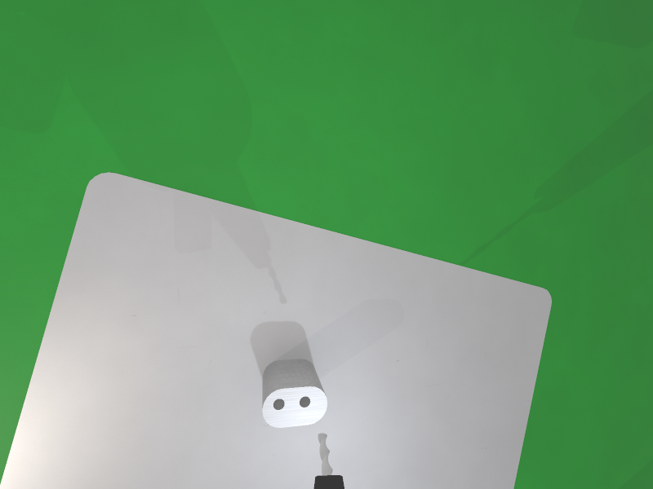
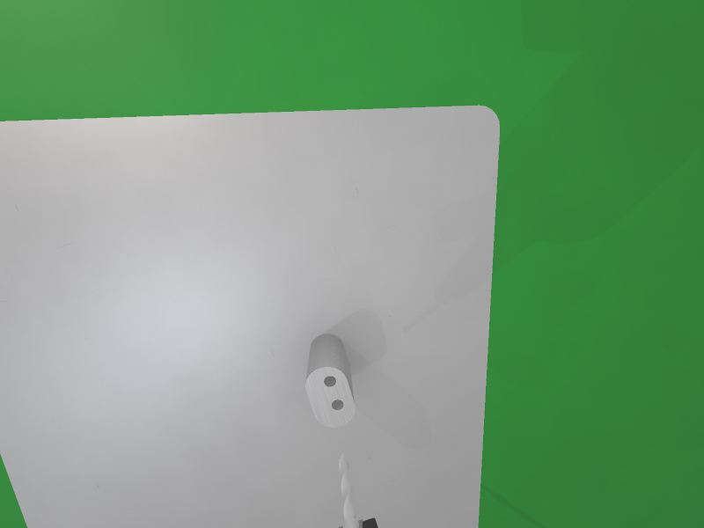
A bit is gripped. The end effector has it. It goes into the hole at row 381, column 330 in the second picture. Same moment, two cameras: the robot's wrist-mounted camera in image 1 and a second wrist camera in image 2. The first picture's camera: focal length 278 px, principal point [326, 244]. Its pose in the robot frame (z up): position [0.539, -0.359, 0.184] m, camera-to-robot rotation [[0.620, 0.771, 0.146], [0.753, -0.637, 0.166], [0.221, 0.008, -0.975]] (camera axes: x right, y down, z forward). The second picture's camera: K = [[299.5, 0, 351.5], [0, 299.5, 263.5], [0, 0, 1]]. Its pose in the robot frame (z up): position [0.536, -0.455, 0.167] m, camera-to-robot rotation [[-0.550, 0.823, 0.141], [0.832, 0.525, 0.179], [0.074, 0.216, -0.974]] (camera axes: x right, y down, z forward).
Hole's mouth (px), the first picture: [278, 404]
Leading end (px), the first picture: [322, 435]
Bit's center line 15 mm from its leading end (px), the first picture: [325, 458]
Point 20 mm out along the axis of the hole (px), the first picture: [281, 429]
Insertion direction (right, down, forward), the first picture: [-0.22, -0.01, 0.98]
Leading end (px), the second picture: [343, 457]
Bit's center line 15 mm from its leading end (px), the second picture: [346, 487]
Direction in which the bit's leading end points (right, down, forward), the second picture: [-0.12, -0.07, 0.99]
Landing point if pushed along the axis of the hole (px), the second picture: [340, 410]
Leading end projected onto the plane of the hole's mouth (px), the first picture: [311, 400]
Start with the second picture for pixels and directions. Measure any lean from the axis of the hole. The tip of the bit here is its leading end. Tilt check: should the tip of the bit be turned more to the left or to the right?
right
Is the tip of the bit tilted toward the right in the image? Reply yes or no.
no
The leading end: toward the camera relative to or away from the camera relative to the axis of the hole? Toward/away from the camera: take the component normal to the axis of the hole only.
Away
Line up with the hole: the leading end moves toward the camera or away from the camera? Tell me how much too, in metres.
0.0169 m toward
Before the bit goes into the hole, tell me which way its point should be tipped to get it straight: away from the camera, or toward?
Toward
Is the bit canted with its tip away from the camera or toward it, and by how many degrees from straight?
Tip away from the camera, 8°
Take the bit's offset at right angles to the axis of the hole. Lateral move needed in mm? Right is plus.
-4.8 mm
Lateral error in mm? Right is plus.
4.8 mm
